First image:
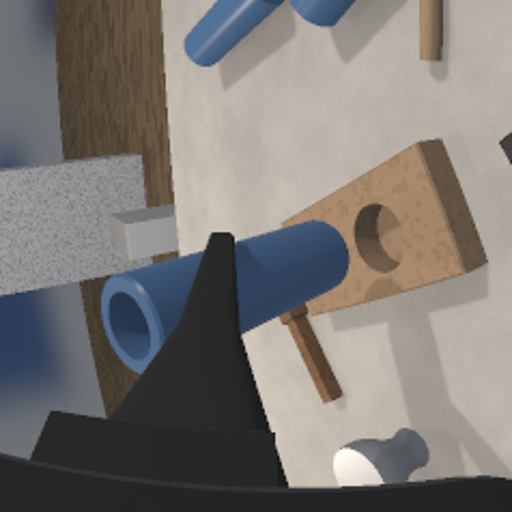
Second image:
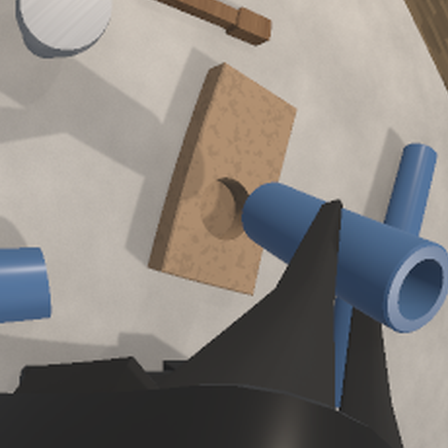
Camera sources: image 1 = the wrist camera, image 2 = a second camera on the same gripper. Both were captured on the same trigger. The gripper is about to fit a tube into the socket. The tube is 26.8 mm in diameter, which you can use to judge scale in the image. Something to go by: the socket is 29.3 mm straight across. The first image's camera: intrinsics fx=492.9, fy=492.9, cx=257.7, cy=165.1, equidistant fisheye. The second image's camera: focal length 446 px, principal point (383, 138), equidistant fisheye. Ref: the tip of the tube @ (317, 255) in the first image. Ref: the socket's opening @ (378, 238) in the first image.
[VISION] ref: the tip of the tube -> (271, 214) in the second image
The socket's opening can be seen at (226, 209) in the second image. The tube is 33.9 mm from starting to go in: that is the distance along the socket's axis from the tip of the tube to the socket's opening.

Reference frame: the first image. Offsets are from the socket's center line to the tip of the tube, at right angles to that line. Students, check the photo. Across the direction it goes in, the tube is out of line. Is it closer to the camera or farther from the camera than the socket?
Closer

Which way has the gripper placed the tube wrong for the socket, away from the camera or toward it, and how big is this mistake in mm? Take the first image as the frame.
Toward the camera, 2.0 mm.

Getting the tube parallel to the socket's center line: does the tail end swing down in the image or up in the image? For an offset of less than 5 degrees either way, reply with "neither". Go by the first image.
neither

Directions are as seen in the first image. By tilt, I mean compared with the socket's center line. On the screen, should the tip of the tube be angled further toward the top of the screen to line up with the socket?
No

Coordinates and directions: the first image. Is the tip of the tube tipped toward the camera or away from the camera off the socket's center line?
away

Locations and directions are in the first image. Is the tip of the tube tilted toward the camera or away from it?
away

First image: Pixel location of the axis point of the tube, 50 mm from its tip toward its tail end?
(221, 293)

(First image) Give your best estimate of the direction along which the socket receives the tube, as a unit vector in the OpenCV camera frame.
[0.84, -0.12, 0.53]

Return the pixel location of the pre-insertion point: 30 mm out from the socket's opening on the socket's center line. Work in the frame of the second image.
(266, 209)

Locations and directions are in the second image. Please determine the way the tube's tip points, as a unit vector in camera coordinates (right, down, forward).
[-0.67, -0.12, 0.73]

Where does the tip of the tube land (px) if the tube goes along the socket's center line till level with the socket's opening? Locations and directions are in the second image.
(226, 213)

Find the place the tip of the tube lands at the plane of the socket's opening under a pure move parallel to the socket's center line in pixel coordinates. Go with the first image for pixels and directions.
(381, 236)

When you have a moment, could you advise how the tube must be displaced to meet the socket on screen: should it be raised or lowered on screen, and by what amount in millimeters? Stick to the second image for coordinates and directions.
Raised, 2.0 mm

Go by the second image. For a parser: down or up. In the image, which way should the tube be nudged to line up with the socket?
up
